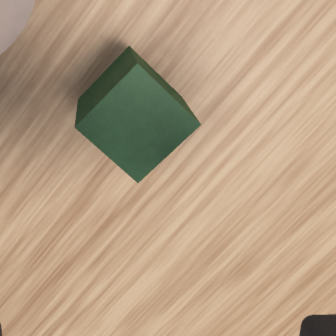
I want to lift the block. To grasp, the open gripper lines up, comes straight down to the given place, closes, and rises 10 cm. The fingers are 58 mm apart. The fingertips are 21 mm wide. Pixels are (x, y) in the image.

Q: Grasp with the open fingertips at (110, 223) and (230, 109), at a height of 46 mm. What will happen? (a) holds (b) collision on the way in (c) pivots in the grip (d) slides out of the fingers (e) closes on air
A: e
